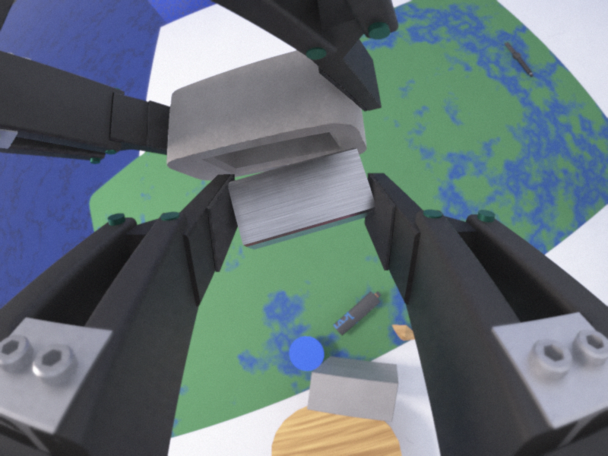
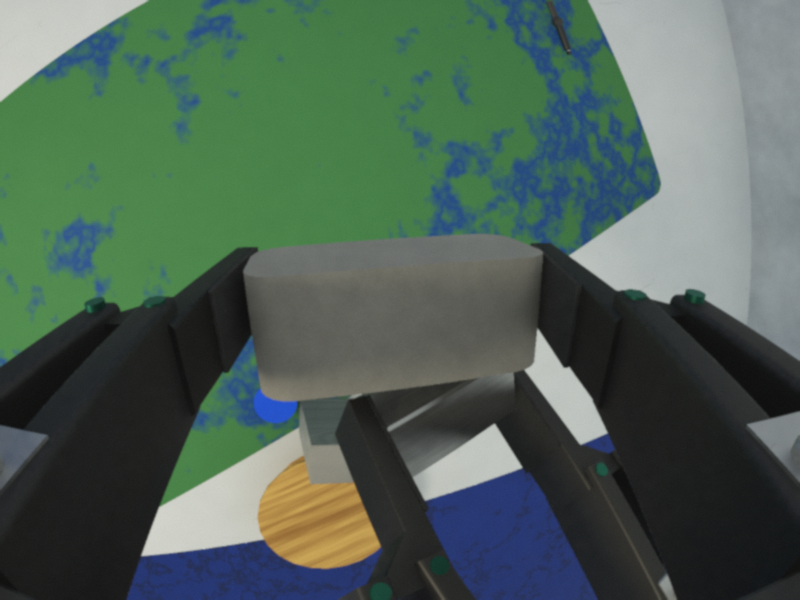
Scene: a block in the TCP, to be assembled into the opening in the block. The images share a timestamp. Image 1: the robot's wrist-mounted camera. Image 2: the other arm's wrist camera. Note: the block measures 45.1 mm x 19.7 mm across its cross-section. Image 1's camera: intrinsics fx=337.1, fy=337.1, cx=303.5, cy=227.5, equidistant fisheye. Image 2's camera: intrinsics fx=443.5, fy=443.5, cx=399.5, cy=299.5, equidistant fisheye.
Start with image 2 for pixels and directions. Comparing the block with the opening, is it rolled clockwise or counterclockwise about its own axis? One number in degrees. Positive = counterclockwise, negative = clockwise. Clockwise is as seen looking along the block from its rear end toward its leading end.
-19
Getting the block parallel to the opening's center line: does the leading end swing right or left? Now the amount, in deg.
right, 10°
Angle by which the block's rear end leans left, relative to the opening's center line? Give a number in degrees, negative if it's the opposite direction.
-10
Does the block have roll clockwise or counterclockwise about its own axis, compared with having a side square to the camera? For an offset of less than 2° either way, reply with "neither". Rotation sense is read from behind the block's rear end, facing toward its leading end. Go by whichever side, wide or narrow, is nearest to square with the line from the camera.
clockwise
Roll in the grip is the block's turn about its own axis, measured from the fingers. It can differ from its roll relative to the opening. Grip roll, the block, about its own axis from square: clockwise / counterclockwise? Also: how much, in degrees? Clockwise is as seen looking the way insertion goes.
0°
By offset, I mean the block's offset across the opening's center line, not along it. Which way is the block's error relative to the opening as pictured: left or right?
Right
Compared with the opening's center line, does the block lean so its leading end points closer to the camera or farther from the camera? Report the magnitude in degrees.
closer, 8°
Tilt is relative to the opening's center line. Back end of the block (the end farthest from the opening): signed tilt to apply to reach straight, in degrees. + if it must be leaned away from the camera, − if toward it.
-8°
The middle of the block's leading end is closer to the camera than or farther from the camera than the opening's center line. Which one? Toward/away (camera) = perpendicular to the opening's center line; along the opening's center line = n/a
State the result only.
farther
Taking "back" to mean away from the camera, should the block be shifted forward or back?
forward
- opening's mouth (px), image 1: x=275, y=155
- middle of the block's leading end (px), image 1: x=292, y=171
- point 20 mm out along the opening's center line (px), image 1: x=278, y=208
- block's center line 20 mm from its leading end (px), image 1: x=308, y=224
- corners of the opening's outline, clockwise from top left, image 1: x=208, y=159, x=327, y=134, x=341, y=153, x=236, y=172
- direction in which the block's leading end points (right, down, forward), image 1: [-0.28, -0.96, 0.10]
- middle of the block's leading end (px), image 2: x=433, y=376
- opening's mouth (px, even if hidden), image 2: x=410, y=355
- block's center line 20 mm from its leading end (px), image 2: x=443, y=426
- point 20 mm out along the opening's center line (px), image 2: x=411, y=414
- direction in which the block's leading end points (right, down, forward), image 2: [-0.20, -0.89, -0.42]
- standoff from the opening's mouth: 7 mm
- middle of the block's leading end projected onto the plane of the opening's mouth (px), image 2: x=434, y=353
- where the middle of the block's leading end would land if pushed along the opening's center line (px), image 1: x=291, y=151
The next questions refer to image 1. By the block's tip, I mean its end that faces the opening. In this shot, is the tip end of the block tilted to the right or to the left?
It's tilted to the left.
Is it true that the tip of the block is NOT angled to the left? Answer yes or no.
no
